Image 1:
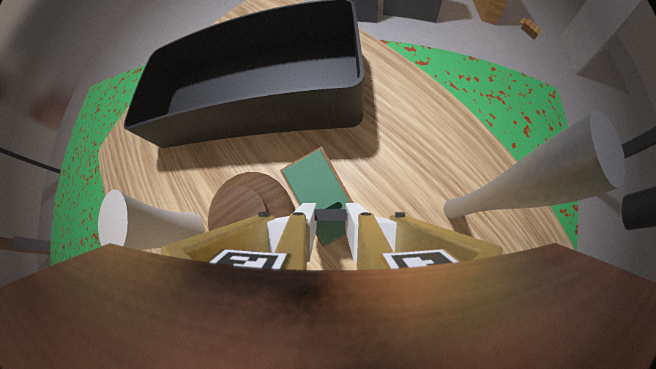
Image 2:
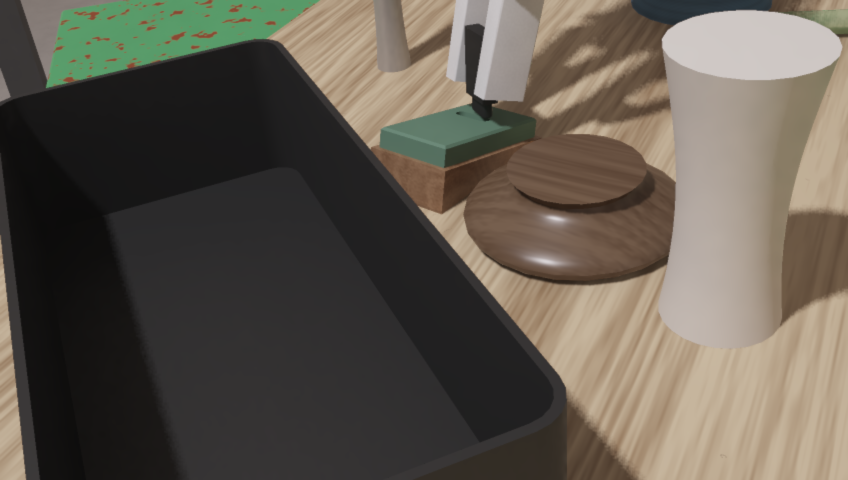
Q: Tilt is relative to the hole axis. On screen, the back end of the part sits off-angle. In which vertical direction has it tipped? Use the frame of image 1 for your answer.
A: Up
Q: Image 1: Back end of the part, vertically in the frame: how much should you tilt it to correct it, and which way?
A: 8.3°, down
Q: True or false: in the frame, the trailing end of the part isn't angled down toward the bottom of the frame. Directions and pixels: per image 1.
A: True
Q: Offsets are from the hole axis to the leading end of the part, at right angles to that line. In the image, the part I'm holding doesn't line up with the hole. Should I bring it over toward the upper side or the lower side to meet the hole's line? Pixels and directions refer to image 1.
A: upper
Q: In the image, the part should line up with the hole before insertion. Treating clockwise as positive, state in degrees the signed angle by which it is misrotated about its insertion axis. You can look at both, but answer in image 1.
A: +29.4°
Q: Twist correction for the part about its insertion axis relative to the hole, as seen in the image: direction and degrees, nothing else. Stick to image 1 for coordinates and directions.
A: counterclockwise 29.4°
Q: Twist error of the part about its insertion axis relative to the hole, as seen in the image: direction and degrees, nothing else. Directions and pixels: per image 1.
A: clockwise 29.4°
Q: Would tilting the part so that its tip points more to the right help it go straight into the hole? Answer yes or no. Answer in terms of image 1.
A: no
